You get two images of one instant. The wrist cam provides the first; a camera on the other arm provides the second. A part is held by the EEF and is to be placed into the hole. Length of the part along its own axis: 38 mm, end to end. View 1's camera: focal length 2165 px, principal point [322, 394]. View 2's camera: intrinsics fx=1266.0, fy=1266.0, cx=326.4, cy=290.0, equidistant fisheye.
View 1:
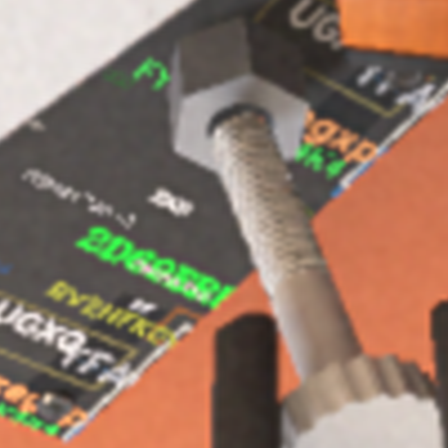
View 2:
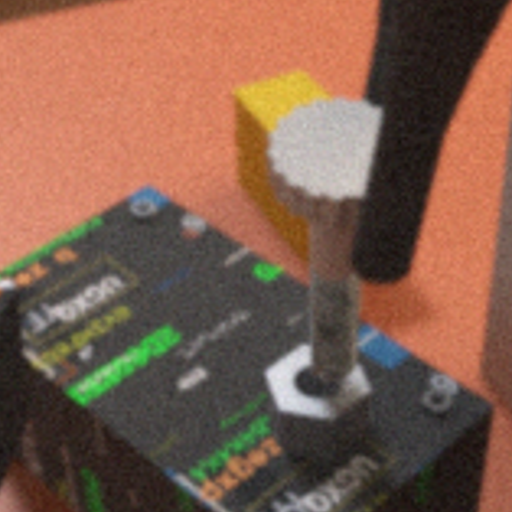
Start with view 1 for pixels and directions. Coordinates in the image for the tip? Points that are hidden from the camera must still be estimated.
[240, 137]
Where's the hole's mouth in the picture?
[241, 127]
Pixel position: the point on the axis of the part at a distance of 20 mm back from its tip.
[303, 293]
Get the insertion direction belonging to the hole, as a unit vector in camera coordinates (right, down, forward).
[-0.11, -0.78, 0.62]
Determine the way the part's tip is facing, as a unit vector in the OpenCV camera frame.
[-0.29, -0.74, 0.61]
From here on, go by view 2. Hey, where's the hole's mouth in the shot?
[317, 381]
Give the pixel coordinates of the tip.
[333, 362]
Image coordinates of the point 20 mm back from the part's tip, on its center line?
[335, 260]
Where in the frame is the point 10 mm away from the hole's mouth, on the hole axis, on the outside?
[317, 322]
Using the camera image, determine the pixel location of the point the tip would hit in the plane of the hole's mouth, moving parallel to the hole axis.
[332, 380]
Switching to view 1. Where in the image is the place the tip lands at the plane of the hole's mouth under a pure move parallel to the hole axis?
[237, 113]
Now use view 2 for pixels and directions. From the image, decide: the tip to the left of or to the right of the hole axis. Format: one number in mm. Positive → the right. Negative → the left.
+1.9
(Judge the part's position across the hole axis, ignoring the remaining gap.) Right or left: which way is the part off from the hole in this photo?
It's off to the right.
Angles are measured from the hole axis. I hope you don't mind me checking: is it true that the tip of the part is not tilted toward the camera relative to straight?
Yes
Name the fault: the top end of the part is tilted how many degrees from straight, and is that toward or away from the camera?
10 degrees toward the camera
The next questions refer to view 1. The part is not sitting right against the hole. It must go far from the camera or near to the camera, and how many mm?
Far from the camera, by 1.9 mm.
